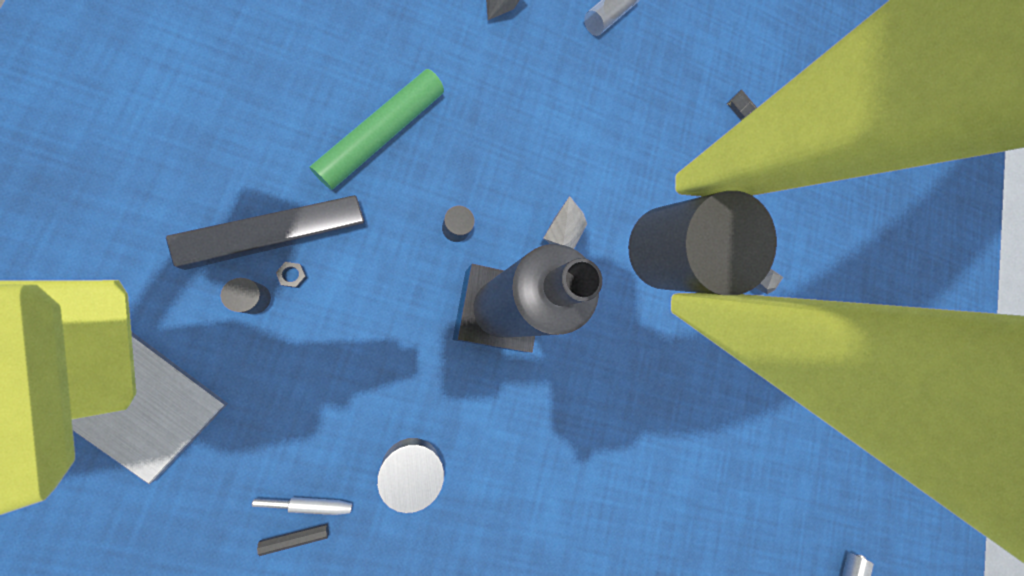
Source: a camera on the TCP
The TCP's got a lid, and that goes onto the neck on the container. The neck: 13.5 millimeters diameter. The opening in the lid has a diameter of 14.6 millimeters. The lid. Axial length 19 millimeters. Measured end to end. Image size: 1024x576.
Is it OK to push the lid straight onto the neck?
No. Swing the lid's back end 9° toward the top of the picture and 5° to the far side, pivoting on its leading end. Then slide it straight on.
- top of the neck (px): (582, 279)
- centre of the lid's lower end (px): (665, 248)
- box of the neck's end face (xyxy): [562, 257, 603, 301]
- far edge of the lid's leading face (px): (700, 236)
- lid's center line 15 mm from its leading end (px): (714, 244)
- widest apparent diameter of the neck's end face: 44 px
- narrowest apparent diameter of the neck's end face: 40 px
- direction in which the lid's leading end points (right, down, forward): [-0.22, -0.05, 0.97]
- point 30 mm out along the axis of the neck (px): (633, 261)
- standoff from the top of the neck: 43 mm
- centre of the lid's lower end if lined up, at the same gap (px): (664, 250)
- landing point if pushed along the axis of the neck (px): (583, 278)
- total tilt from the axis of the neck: 10°
